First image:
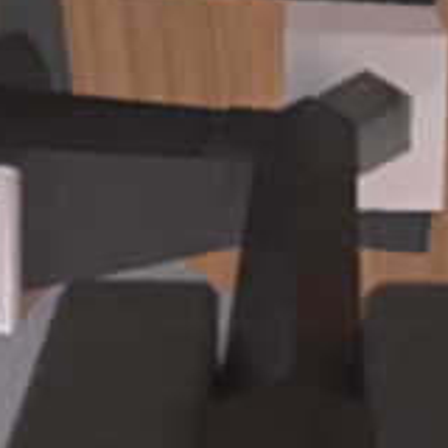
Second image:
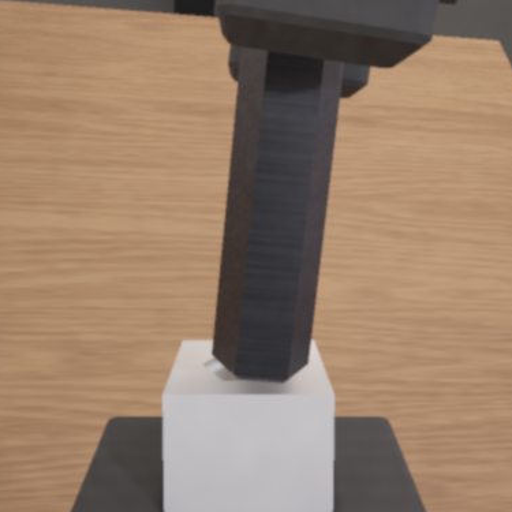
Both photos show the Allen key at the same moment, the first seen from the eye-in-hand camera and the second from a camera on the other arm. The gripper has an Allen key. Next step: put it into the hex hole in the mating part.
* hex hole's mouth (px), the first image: (364,122)
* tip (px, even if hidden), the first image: (308,141)
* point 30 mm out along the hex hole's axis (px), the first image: (393,311)
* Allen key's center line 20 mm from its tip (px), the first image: (299,286)
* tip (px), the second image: (259,364)
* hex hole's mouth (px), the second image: (248,364)
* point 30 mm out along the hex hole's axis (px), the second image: (248,69)
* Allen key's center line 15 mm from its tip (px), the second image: (276,206)
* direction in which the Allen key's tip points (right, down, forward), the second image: [-0.10, 0.99, 0.11]
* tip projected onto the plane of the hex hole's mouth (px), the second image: (259,384)
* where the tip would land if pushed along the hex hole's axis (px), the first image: (308,133)

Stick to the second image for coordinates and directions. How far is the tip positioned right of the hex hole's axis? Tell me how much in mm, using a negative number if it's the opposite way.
1.1

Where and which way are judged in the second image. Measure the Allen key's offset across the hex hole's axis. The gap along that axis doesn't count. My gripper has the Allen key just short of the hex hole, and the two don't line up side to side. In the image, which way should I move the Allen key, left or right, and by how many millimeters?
Left, 1.1 mm

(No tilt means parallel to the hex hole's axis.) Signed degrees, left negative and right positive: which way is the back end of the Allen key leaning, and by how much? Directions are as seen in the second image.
+6°

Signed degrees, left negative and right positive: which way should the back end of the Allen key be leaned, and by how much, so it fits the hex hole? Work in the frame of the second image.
-6°

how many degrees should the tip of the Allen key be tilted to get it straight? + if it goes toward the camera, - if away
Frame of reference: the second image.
+2°

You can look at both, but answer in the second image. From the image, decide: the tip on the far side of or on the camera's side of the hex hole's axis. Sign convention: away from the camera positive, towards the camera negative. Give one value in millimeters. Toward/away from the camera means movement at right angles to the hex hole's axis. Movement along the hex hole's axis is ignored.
-4.8

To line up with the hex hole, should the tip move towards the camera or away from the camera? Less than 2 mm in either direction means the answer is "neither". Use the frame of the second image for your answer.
away

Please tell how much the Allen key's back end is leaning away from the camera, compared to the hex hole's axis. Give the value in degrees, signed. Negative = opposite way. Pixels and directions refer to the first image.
6

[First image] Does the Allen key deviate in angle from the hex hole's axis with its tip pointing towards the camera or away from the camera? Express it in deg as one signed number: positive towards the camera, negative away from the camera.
6
